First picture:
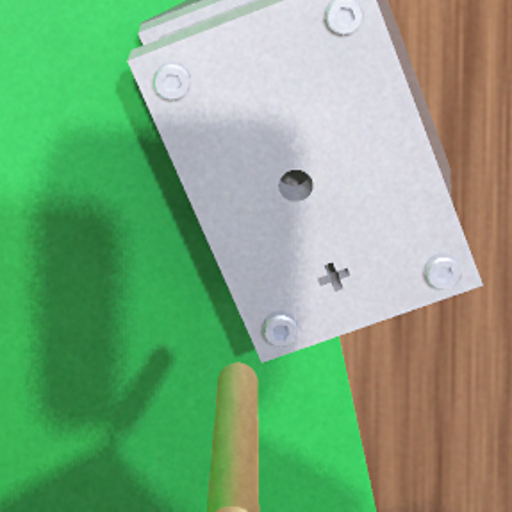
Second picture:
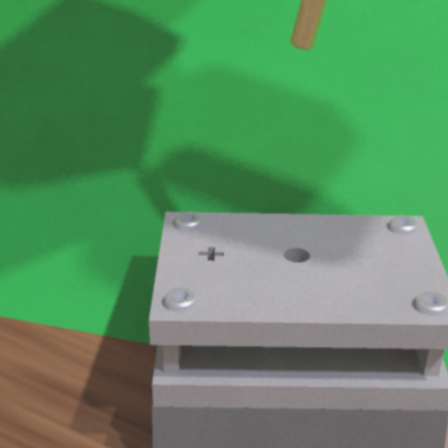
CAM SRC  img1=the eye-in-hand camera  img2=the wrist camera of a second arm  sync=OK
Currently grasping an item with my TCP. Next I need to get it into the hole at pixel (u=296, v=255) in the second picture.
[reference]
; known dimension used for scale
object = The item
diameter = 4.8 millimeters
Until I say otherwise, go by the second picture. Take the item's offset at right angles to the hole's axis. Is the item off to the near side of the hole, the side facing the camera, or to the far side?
far
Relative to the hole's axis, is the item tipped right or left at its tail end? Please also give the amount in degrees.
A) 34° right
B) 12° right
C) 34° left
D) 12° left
B
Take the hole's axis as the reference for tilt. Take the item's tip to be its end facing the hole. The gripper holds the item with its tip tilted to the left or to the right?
The tip is tilted to the left.
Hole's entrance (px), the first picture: [295, 185]
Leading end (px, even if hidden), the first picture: [237, 380]
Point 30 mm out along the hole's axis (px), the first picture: [312, 290]
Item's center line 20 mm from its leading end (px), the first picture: [234, 480]
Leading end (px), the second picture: [301, 45]
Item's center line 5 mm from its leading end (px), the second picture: [308, 21]
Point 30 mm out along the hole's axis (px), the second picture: [306, 121]
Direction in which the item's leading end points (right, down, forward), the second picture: [-0.22, 0.80, 0.56]
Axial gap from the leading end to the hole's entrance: 41.0 mm
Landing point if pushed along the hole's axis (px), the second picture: [288, 228]
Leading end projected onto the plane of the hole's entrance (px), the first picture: [236, 213]
